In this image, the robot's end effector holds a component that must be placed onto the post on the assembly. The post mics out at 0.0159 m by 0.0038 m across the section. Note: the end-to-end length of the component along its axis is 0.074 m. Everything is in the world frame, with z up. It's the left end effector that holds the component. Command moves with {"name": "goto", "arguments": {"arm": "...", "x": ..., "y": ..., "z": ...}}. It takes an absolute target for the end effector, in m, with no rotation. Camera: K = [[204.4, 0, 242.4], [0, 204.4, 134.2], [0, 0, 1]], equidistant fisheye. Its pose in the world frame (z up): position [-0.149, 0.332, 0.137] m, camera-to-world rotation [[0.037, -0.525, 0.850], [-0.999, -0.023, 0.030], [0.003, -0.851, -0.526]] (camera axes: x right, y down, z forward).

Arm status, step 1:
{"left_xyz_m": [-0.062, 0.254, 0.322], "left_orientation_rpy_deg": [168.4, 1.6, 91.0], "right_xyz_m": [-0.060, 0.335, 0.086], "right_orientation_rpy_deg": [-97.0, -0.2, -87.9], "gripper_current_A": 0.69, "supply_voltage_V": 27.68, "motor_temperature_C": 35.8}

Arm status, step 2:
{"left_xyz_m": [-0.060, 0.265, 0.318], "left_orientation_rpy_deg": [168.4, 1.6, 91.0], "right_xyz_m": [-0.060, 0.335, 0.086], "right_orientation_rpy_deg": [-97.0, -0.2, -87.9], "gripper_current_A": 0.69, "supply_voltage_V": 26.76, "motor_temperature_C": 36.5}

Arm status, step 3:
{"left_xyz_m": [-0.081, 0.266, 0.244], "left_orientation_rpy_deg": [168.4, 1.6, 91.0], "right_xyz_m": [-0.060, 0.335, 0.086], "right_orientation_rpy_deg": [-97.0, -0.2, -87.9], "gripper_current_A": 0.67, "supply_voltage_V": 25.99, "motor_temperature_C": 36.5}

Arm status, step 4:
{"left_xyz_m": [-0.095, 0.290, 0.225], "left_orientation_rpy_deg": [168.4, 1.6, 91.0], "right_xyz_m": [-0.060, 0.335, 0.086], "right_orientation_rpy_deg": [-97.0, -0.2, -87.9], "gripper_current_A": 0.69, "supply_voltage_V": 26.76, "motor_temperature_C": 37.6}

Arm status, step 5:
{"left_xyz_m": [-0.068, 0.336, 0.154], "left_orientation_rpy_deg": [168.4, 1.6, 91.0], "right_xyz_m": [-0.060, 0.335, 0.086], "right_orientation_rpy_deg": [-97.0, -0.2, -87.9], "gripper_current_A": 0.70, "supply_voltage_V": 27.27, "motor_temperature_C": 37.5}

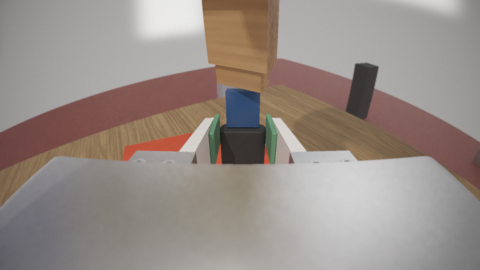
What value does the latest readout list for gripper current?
0.70 A
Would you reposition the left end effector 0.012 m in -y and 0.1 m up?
{"name": "goto", "arguments": {"arm": "left", "x": -0.068, "y": 0.324, "z": 0.254}}
